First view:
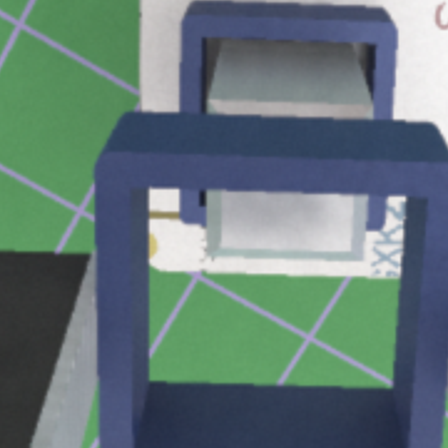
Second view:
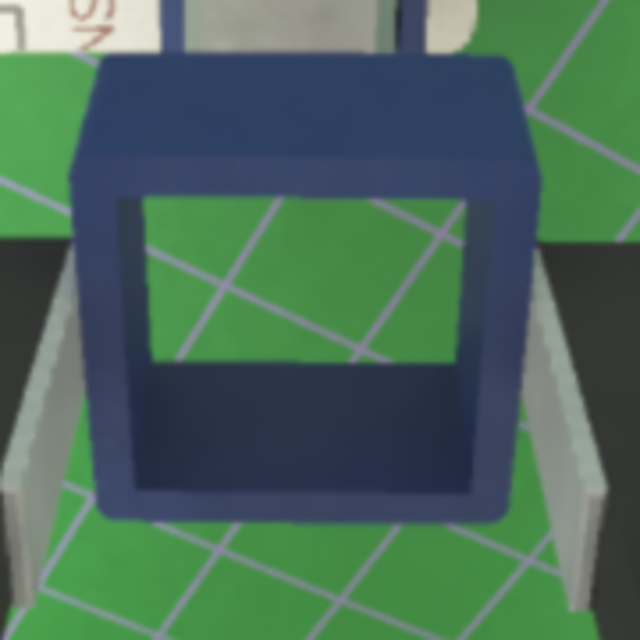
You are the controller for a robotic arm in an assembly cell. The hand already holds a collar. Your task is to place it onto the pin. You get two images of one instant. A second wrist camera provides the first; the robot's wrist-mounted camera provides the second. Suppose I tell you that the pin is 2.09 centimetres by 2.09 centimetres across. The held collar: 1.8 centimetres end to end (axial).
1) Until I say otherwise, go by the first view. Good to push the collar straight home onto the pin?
Yes. It's lined up and straight, so guide it straight on.

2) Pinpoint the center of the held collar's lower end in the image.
(274, 269)

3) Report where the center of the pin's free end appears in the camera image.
(288, 186)

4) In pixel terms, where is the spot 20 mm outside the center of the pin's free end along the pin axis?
(289, 233)

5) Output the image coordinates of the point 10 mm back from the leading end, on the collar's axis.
(274, 302)

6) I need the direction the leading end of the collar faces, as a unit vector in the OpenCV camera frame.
[-0.02, -0.36, 0.93]

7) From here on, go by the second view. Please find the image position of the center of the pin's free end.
(289, 65)

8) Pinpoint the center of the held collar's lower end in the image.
(304, 231)

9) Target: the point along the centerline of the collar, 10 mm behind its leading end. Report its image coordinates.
(304, 297)

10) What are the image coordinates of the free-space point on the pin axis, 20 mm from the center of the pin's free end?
(286, 159)

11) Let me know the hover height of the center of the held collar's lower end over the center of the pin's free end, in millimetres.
32.6

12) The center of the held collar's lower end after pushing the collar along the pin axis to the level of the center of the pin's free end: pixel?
(306, 66)

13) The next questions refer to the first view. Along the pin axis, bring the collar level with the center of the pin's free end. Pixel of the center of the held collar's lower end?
(275, 186)
